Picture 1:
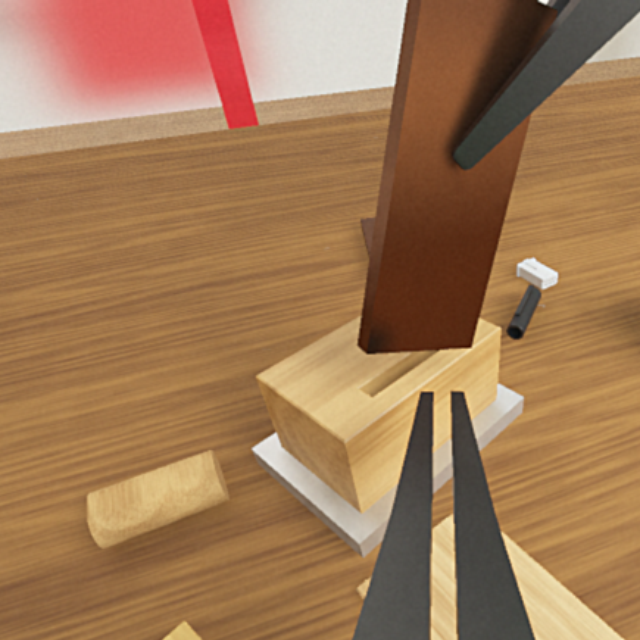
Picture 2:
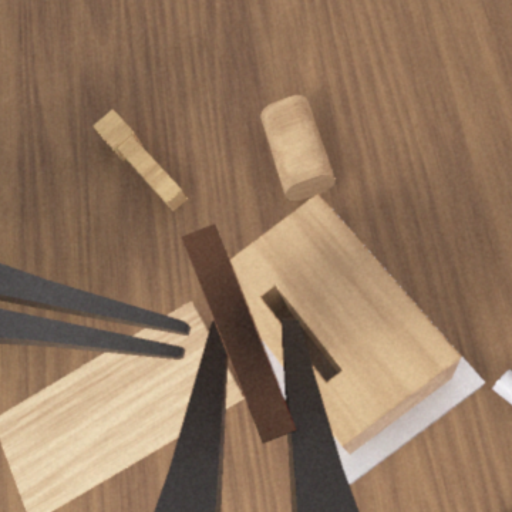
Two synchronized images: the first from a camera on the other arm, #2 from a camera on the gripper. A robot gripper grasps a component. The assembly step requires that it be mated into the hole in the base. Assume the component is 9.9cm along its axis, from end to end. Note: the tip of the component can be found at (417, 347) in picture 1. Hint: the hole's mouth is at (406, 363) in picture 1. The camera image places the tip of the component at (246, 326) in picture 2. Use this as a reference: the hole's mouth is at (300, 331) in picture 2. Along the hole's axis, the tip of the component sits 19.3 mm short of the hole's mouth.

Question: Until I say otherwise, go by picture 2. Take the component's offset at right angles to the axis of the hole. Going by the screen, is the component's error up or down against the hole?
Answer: The error is down on the screen.
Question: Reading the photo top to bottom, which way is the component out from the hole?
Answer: Toward the bottom
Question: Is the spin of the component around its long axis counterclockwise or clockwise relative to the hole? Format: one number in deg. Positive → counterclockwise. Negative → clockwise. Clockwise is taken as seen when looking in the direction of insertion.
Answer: -15
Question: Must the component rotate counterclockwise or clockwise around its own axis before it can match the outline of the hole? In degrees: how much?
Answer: counterclockwise, 15 deg
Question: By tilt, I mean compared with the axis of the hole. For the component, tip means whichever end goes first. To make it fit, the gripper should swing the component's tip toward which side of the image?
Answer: Right
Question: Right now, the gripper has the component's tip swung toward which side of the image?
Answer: Left
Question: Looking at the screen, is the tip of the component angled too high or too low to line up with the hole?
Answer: Too high
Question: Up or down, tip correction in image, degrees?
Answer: Down 17°
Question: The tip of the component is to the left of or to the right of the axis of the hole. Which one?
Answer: left
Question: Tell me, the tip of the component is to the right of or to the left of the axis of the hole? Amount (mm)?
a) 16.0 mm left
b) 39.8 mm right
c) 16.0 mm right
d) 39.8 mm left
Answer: a
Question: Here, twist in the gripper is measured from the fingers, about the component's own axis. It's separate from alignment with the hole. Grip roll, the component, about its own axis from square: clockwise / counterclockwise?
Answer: counterclockwise
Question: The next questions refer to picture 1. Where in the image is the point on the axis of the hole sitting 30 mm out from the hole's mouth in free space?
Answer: (399, 295)
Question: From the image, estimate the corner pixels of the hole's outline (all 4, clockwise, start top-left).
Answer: (358, 387), (436, 335), (450, 342), (372, 396)
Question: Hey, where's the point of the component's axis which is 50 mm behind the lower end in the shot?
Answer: (449, 190)
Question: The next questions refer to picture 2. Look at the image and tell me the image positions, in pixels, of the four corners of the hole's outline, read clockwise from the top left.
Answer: (260, 296), (275, 284), (342, 370), (326, 382)
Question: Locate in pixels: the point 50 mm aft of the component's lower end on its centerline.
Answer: (243, 329)
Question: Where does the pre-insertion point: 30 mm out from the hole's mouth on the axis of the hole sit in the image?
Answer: (286, 308)
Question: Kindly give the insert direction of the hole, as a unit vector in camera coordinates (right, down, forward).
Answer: [0.21, 0.27, 0.94]
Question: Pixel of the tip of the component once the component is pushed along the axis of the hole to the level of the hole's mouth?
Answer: (258, 340)
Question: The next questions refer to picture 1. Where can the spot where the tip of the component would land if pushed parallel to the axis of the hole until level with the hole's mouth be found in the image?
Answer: (420, 390)
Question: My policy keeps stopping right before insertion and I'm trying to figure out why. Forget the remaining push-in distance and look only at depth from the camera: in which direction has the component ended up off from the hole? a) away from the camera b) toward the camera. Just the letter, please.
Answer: b
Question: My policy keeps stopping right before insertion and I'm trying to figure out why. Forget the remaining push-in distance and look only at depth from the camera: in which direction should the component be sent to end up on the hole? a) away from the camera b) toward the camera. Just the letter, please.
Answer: a
